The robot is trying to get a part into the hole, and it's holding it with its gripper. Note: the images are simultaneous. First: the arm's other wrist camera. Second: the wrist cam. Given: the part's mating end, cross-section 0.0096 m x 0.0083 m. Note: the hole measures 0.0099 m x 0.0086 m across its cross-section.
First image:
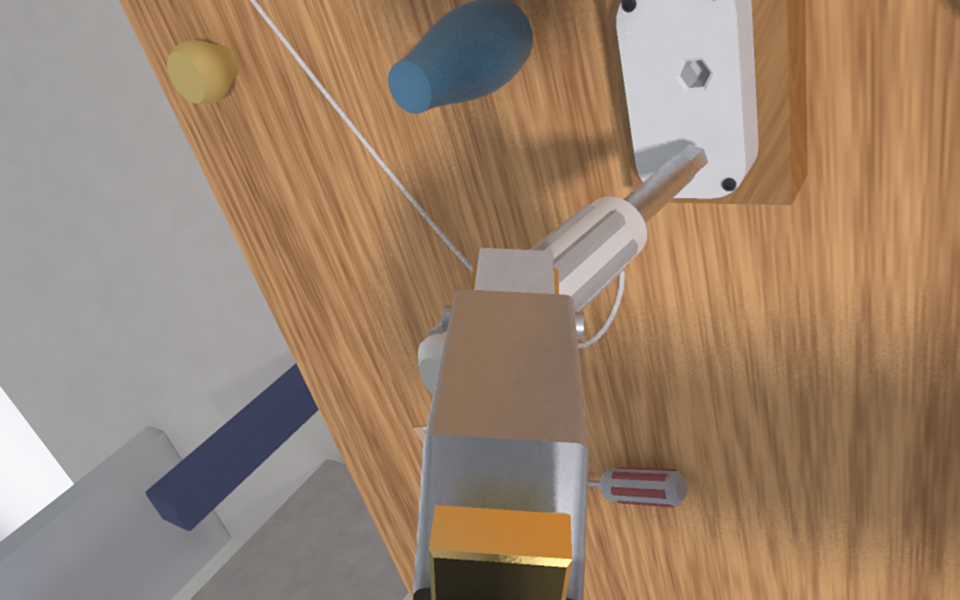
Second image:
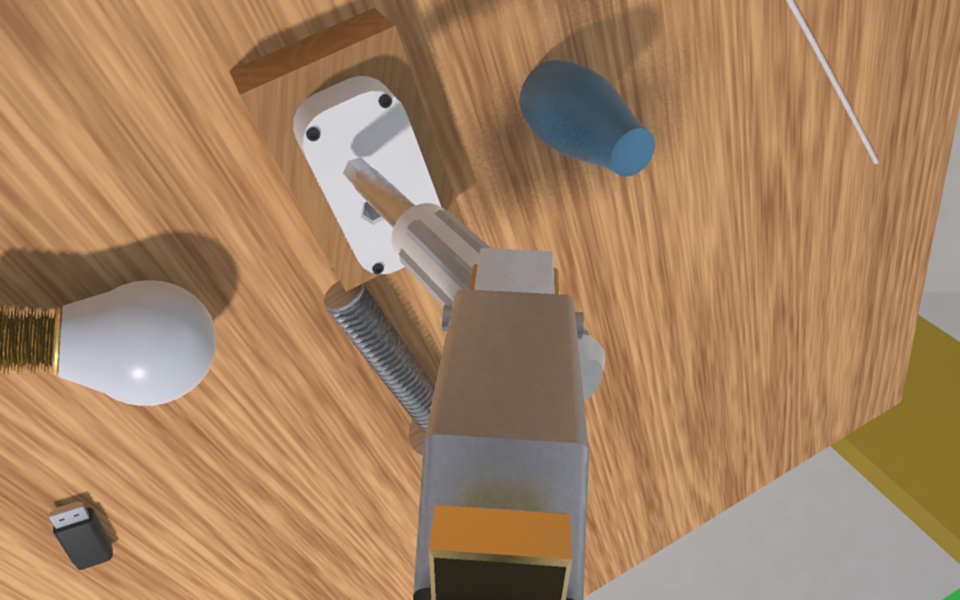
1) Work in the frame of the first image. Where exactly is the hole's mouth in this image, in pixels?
(693, 75)
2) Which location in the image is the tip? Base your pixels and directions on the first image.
(695, 157)
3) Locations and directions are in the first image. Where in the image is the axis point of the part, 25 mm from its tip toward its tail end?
(658, 189)
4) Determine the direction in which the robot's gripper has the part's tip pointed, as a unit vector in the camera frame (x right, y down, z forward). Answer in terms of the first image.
[0.62, -0.51, 0.59]
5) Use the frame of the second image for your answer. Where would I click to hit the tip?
(355, 169)
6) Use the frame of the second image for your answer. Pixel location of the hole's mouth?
(375, 210)
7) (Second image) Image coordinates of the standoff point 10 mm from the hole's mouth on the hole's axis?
(383, 222)
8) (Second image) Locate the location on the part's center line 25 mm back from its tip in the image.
(385, 199)
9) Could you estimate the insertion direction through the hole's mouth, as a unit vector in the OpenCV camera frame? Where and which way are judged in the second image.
[-0.40, -0.55, 0.74]
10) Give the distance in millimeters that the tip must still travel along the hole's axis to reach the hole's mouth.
9.5 mm
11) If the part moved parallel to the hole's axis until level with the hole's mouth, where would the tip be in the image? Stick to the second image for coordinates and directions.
(348, 158)
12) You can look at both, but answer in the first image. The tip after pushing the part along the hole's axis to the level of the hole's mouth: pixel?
(704, 145)
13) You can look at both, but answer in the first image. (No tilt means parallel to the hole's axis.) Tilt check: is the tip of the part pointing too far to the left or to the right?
right
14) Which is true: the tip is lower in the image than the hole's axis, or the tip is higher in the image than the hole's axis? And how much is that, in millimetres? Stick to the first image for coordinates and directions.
Lower, 22.3 mm
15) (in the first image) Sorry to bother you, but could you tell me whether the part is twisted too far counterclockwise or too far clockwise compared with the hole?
Clockwise
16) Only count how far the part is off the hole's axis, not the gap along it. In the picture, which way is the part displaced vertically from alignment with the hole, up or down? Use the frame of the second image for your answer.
Up
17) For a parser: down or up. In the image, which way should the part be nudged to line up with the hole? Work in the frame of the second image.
down
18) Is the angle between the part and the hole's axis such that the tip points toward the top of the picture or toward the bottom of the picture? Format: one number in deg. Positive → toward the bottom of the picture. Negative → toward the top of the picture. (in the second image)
1
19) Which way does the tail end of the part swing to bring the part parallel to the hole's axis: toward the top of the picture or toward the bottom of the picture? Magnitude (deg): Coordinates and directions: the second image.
Down, 1 degree
